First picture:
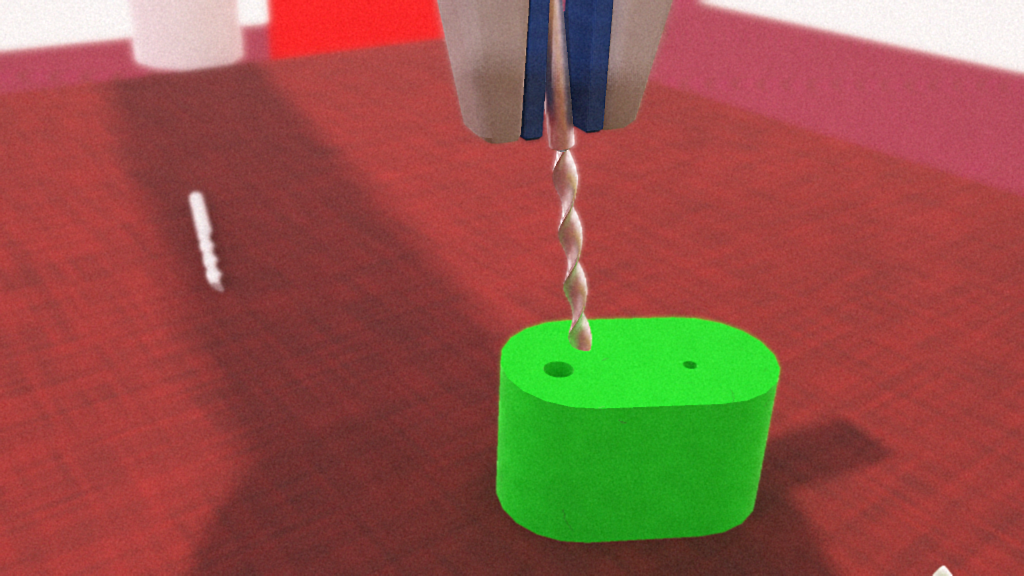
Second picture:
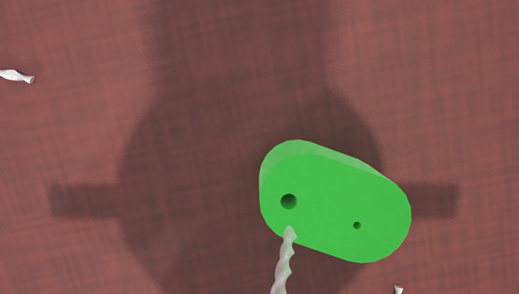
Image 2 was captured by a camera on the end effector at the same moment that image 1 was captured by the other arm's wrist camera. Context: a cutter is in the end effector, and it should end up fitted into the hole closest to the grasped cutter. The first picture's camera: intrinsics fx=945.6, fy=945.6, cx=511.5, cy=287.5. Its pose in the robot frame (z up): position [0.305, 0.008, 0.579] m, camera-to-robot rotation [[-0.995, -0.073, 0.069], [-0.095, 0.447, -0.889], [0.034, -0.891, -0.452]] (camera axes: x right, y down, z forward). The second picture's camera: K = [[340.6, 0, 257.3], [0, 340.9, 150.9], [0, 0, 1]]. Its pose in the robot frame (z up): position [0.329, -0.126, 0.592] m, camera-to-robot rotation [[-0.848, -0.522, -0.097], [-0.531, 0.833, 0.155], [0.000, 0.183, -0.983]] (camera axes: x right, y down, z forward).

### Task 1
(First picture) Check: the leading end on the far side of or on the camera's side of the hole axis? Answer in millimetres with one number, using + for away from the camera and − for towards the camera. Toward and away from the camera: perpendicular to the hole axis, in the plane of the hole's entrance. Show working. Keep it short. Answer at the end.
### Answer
The first picture: leading end at (580, 346), hole at (558, 369)
The second picture: leading end at (291, 231), hole at (288, 201)
Let g be the gap along the axis, d the offset away from the first picture's camera, and s the offset to the right in the first picture
s ≈ 2.8 mm
In the first picture it looks 3.2 mm out along the axis: 0.85 g + 0.52 d - 0.01 s = 3.2
In the second picture it looks 6.9 mm out along the axis: 0.34 g - 0.64 d + 0.69 s = 6.9
Solving: g = 6.5 mm, d = -4.3 mm
Answer: -4.3
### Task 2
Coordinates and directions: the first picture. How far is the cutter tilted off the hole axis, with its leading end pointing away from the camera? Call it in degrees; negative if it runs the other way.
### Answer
6
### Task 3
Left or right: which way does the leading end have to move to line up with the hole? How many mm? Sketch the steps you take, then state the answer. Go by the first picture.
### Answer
Leading end at (580, 346), hole at (558, 369)
Gap along the axis ≈ 6.5 mm
Pushed straight in, it lands at (577, 387)
Its miss has a component of 20.2 px right
Scale that way ≈ 7.27 px/mm
Offset = 20.2 / 7.27 = 2.8 mm
Answer: 2.8 mm left
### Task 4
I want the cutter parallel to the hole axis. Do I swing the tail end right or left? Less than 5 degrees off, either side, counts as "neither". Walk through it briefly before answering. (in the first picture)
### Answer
Leading end at (580, 346)
30 mm back along its center line: (561, 137)
If it were straight, that would be at (597, 127)
The difference has a component of 35.8 px left
At about 8.56 px/mm, that's 35.8 / 8.56 = 4.2 mm
Its tail end leans asin(4.2 / 30) = 8° that way, so its leading end points right
Answer: Right
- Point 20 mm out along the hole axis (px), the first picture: (567, 238)
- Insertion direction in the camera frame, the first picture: [-0.03, 0.89, 0.45]
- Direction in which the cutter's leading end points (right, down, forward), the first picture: [0.11, 0.84, 0.53]
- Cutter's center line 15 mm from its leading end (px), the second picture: (285, 263)
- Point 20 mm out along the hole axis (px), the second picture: (297, 234)
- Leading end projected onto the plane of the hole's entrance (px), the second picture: (288, 220)
